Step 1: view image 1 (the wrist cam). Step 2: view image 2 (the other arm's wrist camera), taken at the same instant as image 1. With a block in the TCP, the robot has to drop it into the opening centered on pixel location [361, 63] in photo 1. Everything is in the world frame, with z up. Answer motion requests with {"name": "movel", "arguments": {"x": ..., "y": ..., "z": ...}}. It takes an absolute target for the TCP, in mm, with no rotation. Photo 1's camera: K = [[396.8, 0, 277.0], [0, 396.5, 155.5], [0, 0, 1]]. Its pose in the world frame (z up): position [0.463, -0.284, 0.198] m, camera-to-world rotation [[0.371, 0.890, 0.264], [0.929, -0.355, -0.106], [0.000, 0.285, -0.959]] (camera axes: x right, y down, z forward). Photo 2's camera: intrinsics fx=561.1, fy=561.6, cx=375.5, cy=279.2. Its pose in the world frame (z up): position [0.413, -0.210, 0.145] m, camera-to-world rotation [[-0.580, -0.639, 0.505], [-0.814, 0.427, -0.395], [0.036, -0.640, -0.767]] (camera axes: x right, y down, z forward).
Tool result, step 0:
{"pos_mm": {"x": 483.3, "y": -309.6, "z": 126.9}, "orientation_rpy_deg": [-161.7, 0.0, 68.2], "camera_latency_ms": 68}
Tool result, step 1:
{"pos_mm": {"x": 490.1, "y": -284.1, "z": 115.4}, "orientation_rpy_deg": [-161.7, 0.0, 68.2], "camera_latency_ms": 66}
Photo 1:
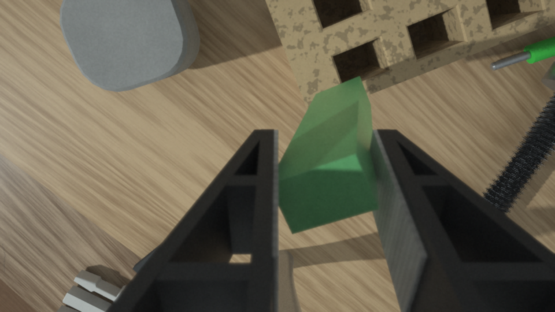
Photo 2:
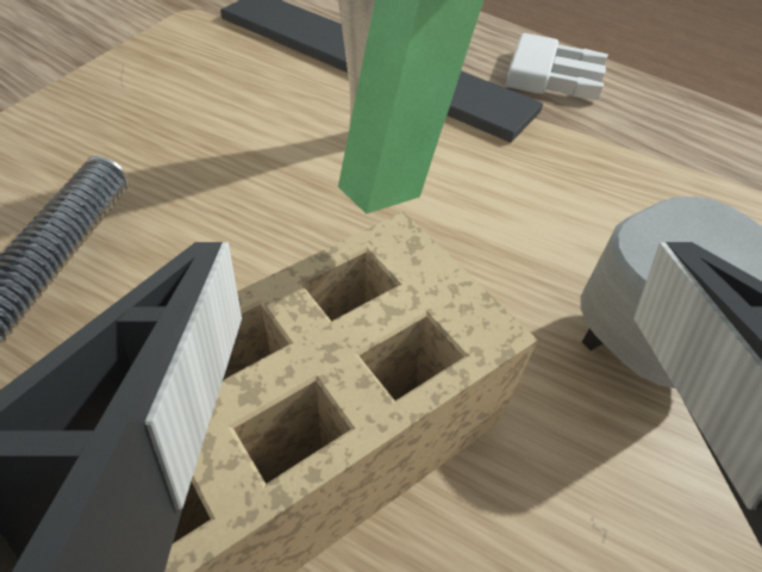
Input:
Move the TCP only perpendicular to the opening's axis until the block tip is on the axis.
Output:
{"name": "movel", "arguments": {"x": 483.2, "y": -271.3, "z": 115.4}}
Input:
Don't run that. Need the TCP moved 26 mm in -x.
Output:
{"name": "movel", "arguments": {"x": 464.1, "y": -284.1, "z": 115.4}}
